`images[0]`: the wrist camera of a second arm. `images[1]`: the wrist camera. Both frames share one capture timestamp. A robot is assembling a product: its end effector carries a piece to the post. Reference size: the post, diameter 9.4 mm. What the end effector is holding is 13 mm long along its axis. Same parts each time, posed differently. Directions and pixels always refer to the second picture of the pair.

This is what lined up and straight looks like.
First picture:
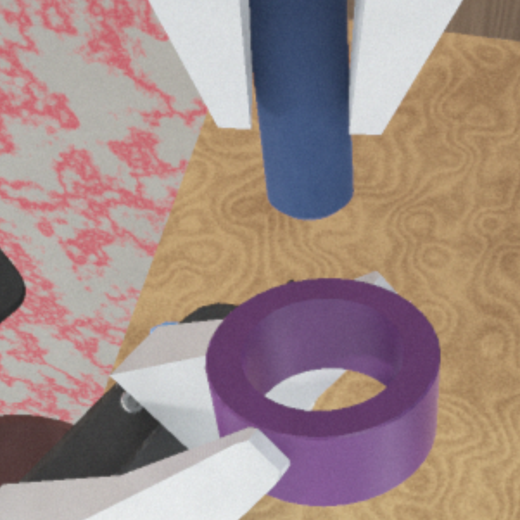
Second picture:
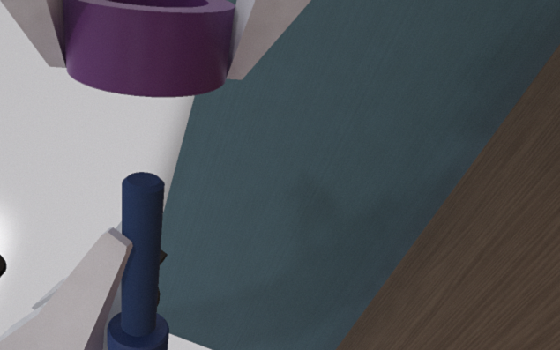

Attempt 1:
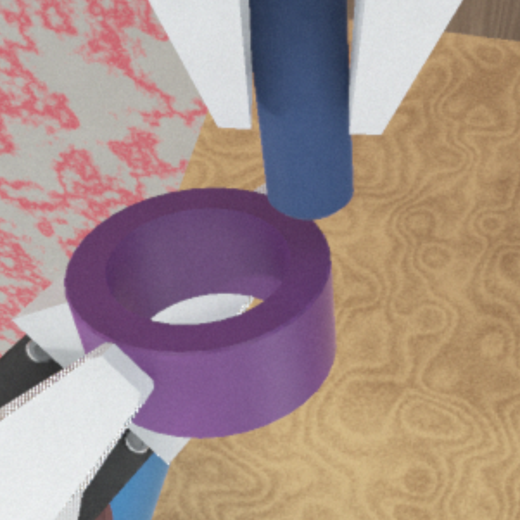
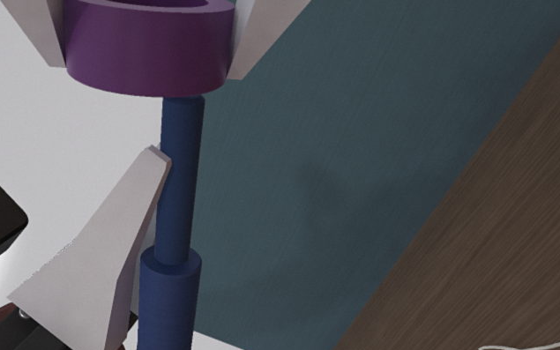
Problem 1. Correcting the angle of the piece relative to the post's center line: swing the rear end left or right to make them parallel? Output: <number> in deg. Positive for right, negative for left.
0.0

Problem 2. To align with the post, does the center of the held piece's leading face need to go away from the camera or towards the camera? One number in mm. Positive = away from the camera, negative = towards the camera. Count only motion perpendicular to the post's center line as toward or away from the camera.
10.8

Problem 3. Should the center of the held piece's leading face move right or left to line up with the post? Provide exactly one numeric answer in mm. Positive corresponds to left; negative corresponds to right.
-7.8

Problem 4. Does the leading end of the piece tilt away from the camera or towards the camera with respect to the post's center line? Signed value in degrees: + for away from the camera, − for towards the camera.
0.0
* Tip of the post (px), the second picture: [184, 93]

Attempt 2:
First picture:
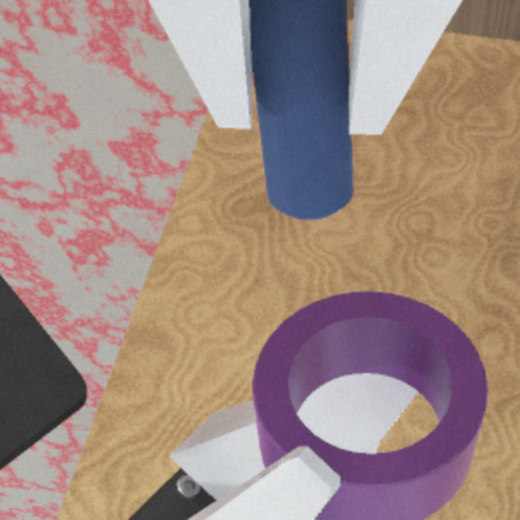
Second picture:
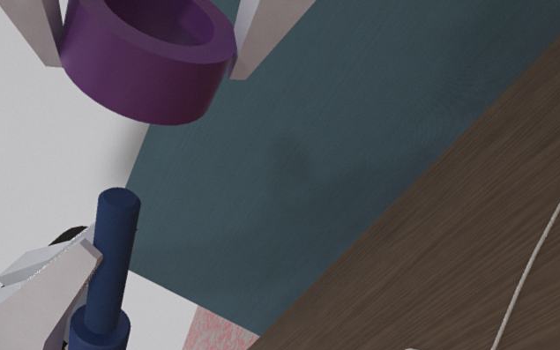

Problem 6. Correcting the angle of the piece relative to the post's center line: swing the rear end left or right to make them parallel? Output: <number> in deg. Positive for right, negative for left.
-8.7

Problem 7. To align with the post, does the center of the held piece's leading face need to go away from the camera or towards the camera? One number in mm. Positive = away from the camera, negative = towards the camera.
-6.8

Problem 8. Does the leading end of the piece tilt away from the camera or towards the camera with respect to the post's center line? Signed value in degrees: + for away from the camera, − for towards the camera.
7.7
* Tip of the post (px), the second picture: [120, 197]

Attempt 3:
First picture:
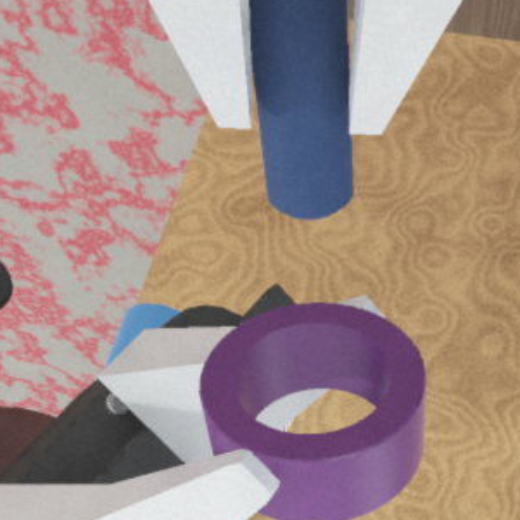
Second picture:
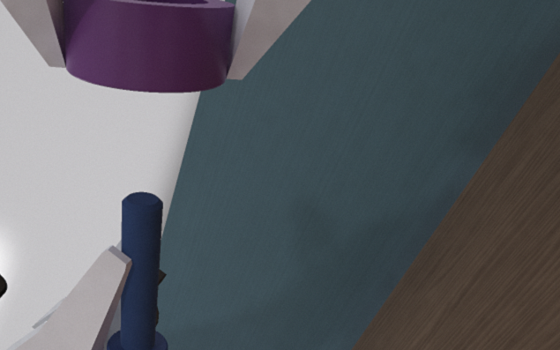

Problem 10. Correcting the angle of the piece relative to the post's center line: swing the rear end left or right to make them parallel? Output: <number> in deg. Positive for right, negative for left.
-0.4

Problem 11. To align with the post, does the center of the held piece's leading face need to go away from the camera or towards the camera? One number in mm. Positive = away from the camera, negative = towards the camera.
1.9

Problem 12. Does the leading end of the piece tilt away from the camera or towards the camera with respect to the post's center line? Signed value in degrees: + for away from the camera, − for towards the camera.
0.0
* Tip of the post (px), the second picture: [142, 198]

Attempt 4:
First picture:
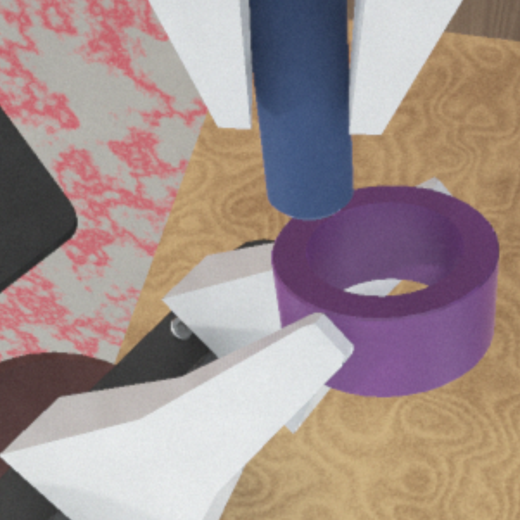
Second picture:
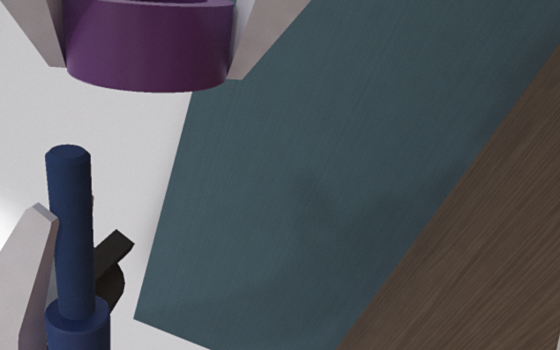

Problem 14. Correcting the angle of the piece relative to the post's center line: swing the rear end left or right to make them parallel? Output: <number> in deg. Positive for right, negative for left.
0.6

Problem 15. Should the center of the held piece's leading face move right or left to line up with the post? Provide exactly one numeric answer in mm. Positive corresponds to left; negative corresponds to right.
16.0

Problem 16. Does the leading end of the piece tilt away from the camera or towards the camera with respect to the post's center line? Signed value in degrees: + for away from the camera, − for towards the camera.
-2.5
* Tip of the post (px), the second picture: [67, 151]
